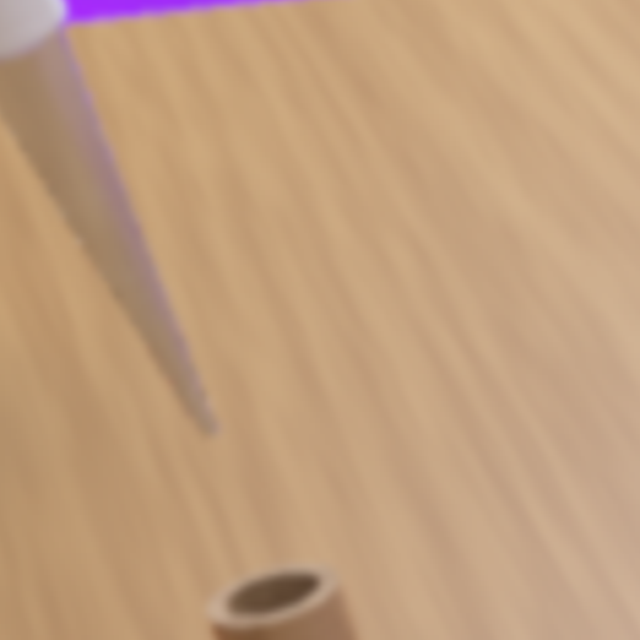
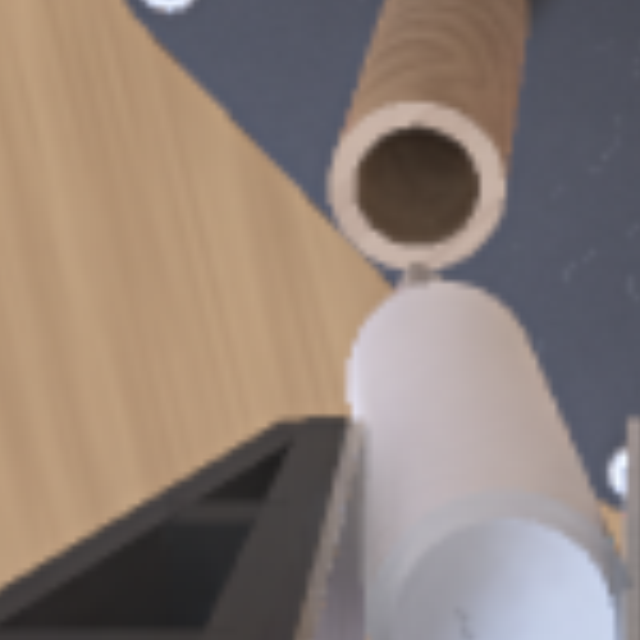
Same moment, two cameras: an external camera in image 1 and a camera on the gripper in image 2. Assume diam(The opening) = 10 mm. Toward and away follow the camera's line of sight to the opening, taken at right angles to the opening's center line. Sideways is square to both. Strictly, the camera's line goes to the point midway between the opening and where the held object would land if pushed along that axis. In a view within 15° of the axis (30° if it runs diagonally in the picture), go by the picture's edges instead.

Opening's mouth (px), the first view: [273, 593]
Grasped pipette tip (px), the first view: [210, 431]
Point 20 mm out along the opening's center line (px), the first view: [216, 418]
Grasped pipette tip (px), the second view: [416, 273]
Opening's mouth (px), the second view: [416, 186]
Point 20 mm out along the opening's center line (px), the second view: [398, 265]
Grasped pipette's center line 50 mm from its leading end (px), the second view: [444, 387]
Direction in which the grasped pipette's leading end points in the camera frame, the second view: [-0.10, -0.03, 0.99]
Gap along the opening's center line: 18.3 mm
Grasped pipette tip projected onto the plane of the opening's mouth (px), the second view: [432, 201]
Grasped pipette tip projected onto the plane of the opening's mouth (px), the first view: [262, 591]
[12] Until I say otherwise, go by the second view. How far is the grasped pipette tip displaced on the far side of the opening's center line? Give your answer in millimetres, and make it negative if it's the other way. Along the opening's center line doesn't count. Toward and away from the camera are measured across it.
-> 0.9
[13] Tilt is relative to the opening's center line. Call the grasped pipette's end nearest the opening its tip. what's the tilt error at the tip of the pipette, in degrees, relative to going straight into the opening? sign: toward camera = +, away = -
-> -12°
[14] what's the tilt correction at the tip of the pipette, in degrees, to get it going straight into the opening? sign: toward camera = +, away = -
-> +12°
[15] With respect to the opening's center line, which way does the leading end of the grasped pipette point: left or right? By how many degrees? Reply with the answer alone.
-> Left, 3°
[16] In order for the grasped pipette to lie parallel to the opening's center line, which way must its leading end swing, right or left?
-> Right
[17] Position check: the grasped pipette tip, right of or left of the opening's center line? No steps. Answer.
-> Right
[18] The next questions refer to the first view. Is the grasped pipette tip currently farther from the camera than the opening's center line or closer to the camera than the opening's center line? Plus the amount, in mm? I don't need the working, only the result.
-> Farther, 1.4 mm
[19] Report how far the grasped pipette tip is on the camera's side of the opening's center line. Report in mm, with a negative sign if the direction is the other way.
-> -1.4
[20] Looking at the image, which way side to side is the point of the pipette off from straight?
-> Right
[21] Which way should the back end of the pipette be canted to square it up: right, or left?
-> It should be canted right.
